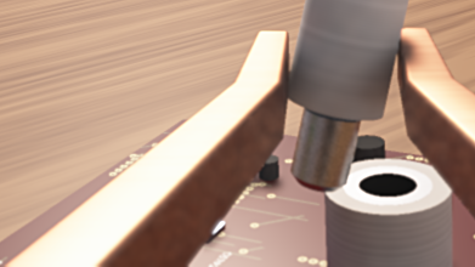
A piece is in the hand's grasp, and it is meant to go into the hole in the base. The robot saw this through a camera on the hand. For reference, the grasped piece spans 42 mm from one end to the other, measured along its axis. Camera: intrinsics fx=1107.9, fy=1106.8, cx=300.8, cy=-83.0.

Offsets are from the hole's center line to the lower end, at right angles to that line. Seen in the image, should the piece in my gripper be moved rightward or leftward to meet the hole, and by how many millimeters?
Rightward, 12.0 mm

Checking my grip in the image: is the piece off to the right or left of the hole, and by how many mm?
Left, 12.0 mm

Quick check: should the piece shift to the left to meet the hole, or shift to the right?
It should shift to the right.

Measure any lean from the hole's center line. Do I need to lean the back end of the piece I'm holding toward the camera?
Yes.

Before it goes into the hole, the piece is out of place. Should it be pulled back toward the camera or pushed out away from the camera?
Pushed out

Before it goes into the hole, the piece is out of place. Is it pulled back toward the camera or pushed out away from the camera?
Pulled back

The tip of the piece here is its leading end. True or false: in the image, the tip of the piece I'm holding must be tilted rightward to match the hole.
True

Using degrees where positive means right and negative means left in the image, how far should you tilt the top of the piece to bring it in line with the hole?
-13°
